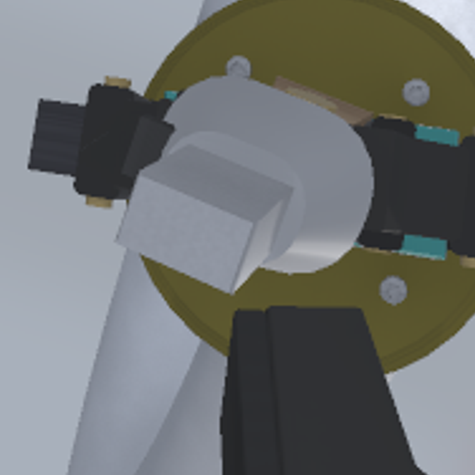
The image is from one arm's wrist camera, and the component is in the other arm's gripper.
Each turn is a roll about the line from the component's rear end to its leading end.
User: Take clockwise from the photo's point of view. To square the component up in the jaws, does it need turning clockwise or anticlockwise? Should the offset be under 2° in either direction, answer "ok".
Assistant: anticlockwise
